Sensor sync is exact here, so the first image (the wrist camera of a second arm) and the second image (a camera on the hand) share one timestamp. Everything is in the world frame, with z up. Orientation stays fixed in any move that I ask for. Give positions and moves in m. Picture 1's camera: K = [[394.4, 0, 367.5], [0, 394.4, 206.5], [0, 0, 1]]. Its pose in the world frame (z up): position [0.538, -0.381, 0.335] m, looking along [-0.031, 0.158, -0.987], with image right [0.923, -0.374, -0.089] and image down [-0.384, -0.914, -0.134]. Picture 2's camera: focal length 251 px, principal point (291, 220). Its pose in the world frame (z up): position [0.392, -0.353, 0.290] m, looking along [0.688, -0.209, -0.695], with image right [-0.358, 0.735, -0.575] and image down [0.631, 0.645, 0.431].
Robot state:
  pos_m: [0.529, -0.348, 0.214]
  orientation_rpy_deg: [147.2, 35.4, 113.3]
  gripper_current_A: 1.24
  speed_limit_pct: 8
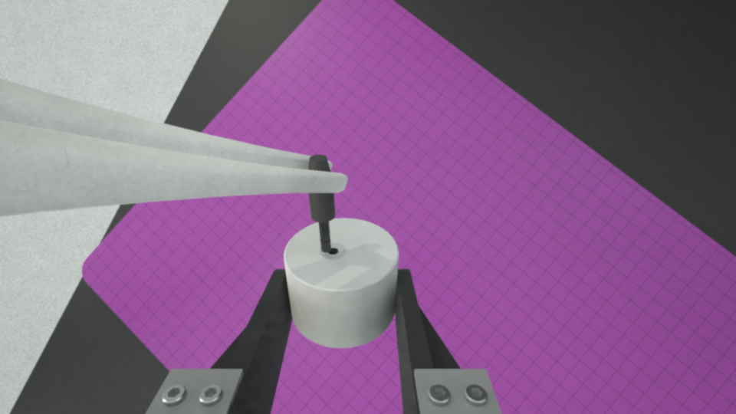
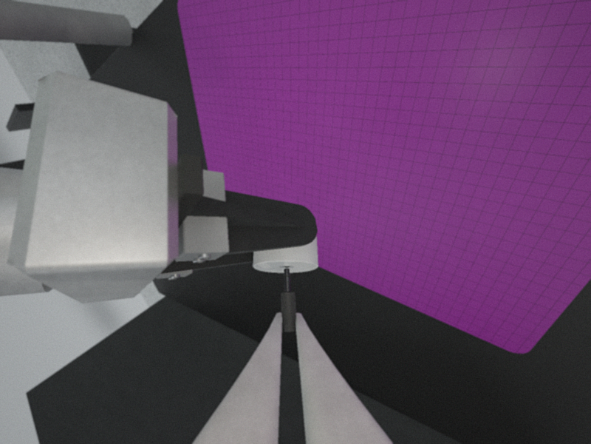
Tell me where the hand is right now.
[0.529, -0.348, 0.214]
